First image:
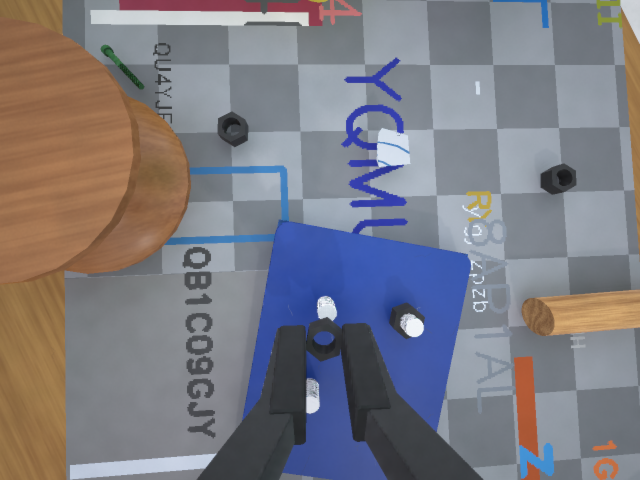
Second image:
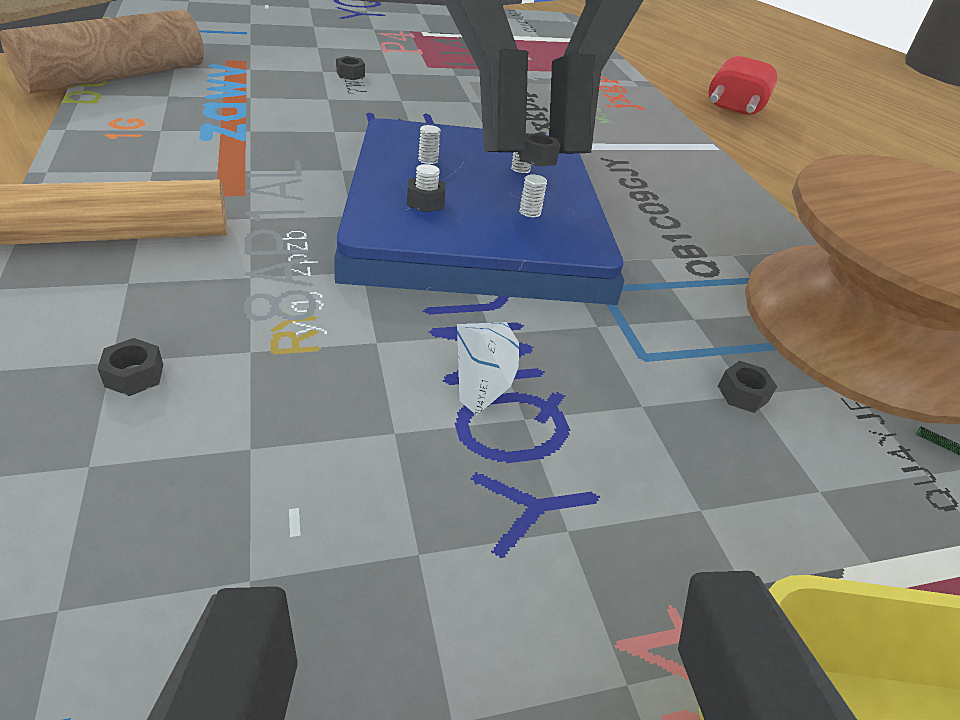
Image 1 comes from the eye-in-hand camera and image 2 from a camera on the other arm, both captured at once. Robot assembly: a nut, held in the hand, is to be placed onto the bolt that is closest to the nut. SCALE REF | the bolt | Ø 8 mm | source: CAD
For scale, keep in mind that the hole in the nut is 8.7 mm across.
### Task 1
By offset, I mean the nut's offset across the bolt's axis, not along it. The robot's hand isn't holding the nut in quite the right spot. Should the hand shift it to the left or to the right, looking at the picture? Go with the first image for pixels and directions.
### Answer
It should shift it to the right.
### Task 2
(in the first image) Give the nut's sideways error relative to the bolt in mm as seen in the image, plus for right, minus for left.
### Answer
-2.7 mm
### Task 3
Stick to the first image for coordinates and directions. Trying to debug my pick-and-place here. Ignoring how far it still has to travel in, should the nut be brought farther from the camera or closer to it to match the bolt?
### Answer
Closer
